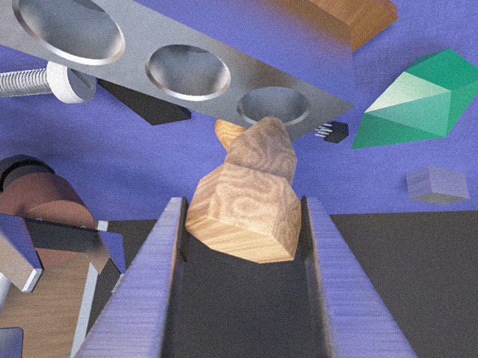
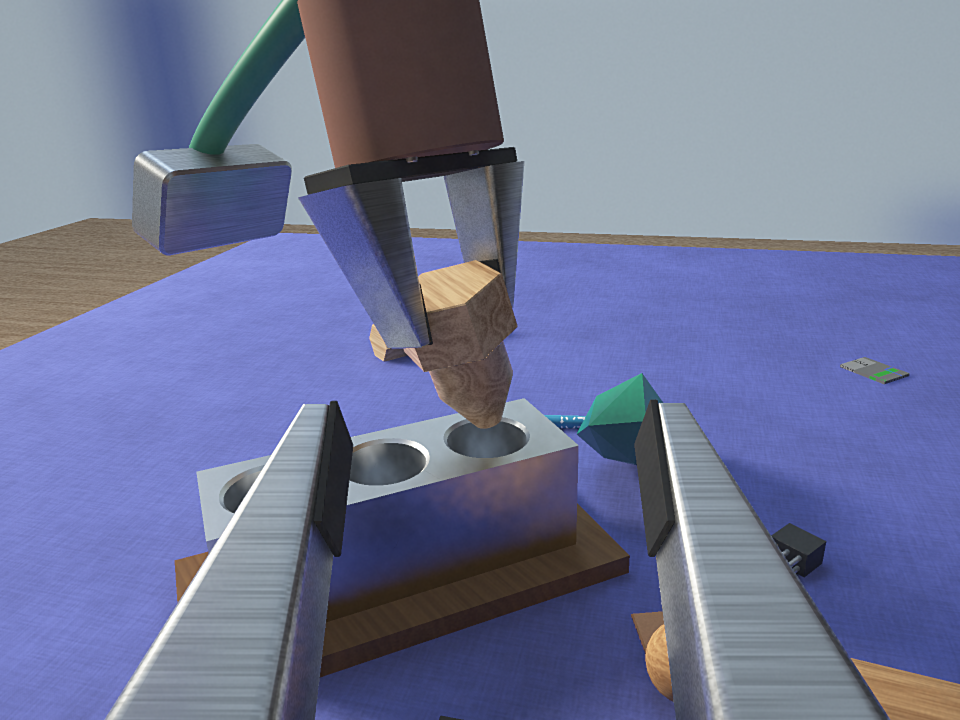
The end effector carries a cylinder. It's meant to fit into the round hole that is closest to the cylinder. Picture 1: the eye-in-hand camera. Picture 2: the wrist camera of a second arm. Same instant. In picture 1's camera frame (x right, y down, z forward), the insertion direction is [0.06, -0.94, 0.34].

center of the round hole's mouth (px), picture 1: (273, 109)
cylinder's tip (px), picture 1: (272, 124)
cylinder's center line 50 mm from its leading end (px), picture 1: (243, 220)
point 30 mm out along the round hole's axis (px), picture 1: (271, 168)
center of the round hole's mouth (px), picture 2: (486, 435)
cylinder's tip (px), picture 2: (488, 420)
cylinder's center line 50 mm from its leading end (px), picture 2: (449, 310)
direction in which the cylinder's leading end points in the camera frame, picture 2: [0.29, 0.84, 0.46]
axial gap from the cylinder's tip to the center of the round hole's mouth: 7.5 mm
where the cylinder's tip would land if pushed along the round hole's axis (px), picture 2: (489, 436)
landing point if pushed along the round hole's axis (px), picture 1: (272, 110)

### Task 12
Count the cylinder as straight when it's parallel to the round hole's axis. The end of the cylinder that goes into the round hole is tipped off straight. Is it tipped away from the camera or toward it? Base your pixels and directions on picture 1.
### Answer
away

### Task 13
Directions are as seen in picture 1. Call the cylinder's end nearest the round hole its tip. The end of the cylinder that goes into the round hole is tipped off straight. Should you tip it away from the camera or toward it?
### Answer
toward

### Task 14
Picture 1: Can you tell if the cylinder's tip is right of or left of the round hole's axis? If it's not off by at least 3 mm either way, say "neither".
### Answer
neither

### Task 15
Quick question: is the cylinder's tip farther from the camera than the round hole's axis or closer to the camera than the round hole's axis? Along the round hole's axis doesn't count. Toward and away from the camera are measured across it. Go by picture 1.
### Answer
farther

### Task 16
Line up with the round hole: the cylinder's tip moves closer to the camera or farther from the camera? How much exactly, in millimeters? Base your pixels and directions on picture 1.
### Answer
closer, 1.2 mm

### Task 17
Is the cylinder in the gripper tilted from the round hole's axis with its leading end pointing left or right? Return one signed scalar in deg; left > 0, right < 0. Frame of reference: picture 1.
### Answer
-12.3

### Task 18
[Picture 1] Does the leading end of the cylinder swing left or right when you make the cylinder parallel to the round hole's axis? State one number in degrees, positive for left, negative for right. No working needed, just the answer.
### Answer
+12.3
